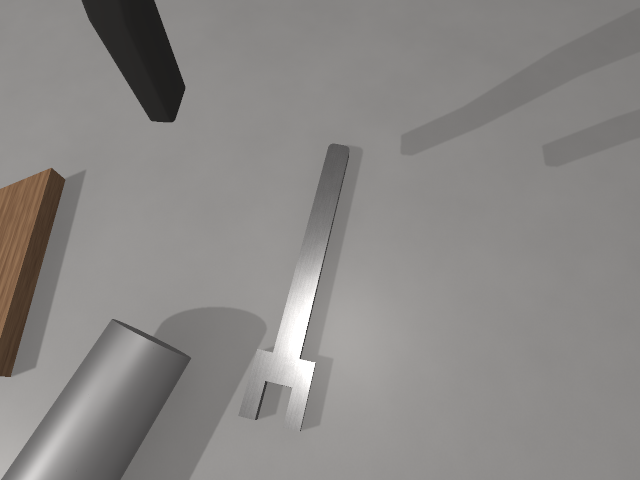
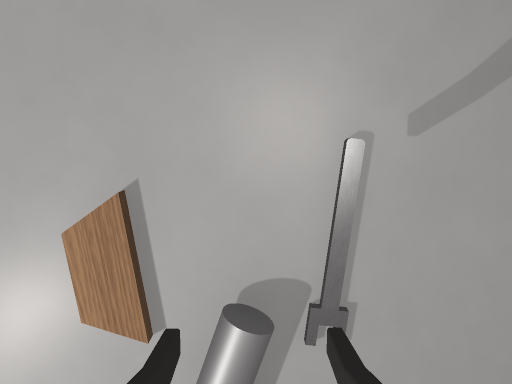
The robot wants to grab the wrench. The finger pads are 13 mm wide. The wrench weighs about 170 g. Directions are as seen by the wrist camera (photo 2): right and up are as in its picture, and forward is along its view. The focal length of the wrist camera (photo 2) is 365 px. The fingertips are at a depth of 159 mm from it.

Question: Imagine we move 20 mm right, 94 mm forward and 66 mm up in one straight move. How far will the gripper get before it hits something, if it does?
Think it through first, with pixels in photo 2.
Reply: Path of the gripper's tip: (253, 341) to (283, 191)
Height above the table: 133 mm to 30 mm
Nothing is in the way.
Answer: All the way
